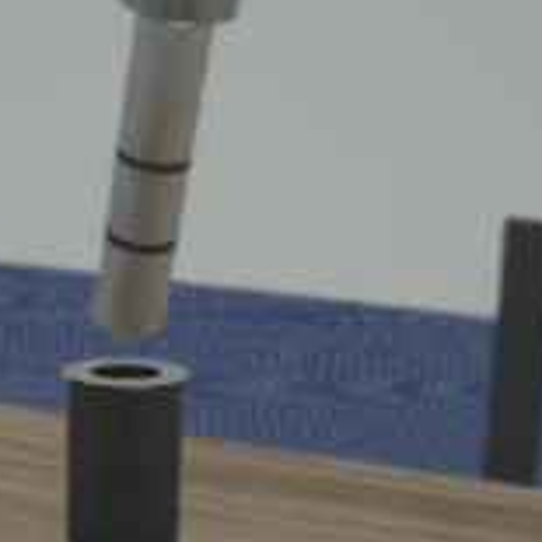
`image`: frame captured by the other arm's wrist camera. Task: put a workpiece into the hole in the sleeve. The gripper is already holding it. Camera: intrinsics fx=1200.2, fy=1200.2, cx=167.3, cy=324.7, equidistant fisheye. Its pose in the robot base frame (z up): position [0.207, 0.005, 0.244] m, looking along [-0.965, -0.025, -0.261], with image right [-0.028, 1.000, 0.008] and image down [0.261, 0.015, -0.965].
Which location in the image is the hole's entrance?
(126, 372)
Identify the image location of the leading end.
(127, 326)
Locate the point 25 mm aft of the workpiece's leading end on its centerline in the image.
(168, 63)
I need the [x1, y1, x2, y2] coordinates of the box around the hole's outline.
[90, 364, 161, 380]
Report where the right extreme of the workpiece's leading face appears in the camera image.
(151, 328)
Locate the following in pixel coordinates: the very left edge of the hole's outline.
(90, 371)
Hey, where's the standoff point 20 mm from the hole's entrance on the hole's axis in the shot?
(131, 164)
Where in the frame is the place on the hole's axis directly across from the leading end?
(127, 313)
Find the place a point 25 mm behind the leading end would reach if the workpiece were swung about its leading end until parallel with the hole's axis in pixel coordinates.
(134, 46)
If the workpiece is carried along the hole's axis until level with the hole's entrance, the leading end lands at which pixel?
(125, 388)
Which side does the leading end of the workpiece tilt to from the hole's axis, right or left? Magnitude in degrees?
left, 6°
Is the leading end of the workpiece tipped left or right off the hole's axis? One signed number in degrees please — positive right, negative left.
-6
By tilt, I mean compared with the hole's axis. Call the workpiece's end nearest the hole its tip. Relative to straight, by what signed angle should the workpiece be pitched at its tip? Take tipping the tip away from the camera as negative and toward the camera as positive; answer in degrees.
+21°
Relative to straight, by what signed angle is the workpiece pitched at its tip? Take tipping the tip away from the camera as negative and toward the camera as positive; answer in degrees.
-21°
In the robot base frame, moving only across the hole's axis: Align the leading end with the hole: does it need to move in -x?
yes
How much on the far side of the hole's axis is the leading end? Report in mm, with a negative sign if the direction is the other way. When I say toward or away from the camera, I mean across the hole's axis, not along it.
-6.6
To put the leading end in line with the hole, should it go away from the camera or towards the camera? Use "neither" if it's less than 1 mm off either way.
away
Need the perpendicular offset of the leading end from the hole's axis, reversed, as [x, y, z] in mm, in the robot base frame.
[-6.6, -0.4, -0.5]
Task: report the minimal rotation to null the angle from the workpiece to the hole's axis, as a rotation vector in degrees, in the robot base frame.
[7, -20, 1]
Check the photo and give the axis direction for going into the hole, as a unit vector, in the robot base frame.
[0.08, -0.02, -1.00]
